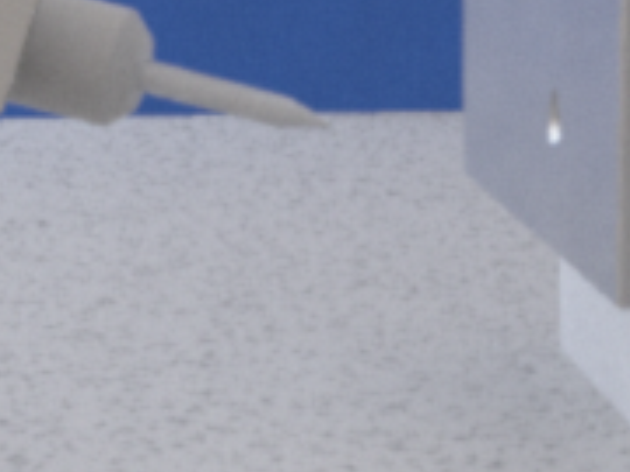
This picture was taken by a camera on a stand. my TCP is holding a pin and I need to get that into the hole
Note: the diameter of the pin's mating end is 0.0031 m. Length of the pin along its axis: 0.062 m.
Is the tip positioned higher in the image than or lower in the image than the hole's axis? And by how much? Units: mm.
Lower, 0.8 mm

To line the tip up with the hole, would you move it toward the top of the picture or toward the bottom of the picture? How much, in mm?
Up, 0.8 mm

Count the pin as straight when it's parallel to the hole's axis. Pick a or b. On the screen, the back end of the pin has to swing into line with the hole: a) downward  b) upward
a

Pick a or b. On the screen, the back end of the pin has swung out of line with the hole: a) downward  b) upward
b

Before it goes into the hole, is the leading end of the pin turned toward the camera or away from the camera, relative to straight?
toward

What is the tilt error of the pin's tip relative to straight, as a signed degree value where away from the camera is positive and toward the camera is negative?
-11°

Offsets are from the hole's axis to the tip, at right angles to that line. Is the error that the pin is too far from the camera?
Yes

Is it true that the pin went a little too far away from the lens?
Yes
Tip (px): (331,125)
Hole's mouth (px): (554,118)
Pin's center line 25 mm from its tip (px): (73,56)
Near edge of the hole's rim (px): (558,118)
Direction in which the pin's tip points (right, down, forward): [0.96, 0.25, 0.12]
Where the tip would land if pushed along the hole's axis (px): (548,126)
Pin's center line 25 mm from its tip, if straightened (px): (58,124)
